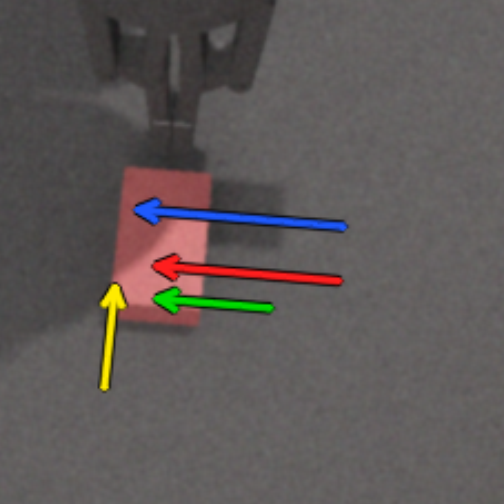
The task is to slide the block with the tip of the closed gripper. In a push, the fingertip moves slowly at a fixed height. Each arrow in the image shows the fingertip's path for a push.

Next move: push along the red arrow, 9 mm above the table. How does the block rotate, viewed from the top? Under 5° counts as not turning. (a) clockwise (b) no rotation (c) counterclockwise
a

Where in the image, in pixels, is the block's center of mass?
(161, 246)

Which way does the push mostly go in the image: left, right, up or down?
left
